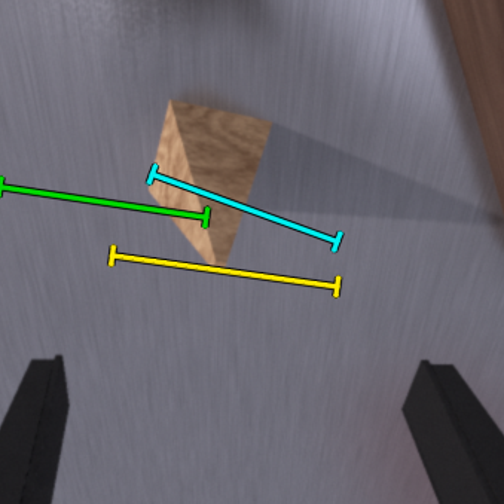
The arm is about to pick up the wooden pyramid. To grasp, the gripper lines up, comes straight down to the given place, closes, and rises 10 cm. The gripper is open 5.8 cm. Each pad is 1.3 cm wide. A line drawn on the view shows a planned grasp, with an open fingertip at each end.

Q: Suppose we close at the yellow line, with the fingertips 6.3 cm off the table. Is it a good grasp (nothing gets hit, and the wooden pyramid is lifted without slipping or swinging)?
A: No
